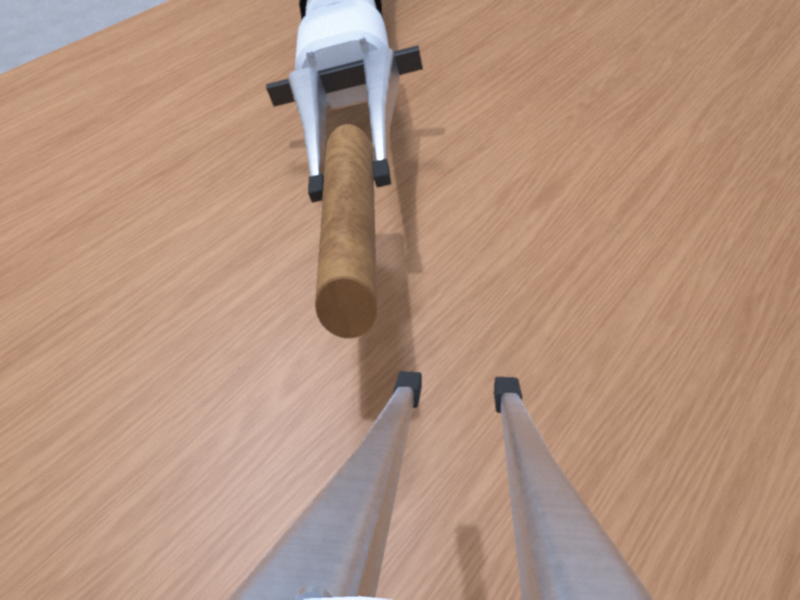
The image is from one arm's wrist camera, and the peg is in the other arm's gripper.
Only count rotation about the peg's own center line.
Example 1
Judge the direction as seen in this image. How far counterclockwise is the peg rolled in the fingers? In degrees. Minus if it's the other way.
-11
